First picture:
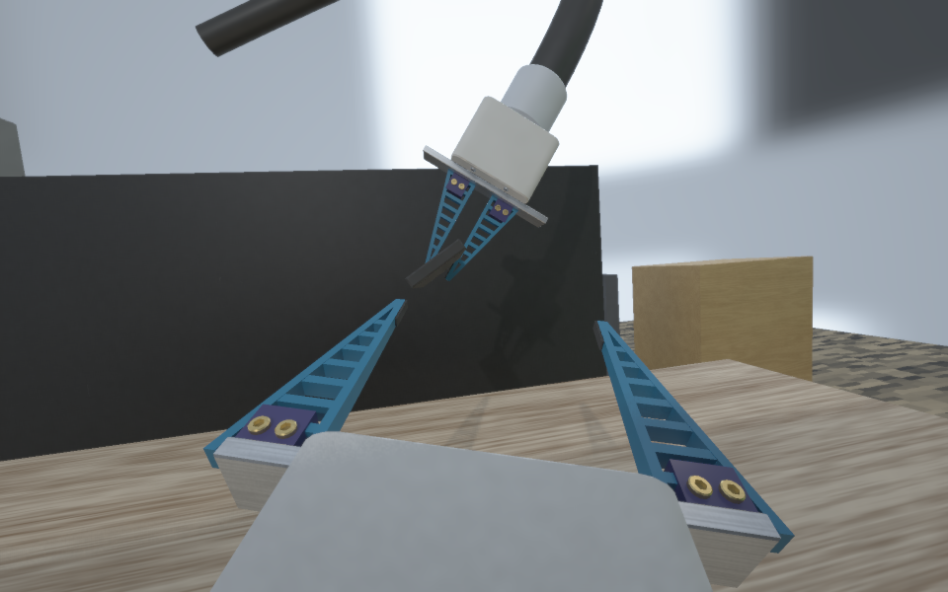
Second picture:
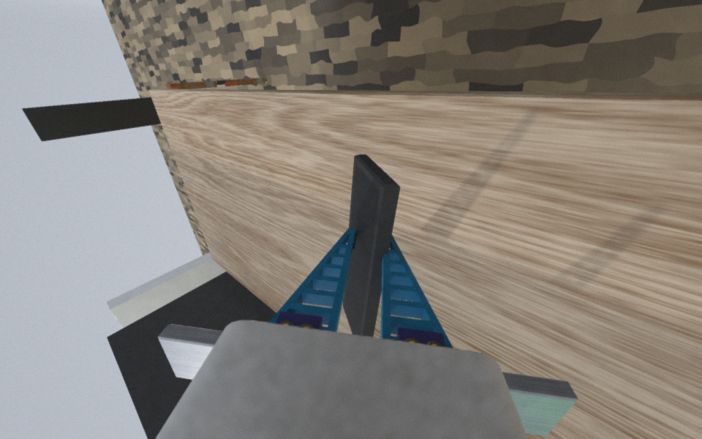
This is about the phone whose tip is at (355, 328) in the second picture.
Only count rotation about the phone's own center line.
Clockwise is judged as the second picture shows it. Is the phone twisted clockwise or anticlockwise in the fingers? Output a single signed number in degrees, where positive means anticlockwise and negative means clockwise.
24
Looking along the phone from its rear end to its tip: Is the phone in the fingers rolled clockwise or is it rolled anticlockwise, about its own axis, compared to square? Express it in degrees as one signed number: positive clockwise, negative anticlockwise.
-24
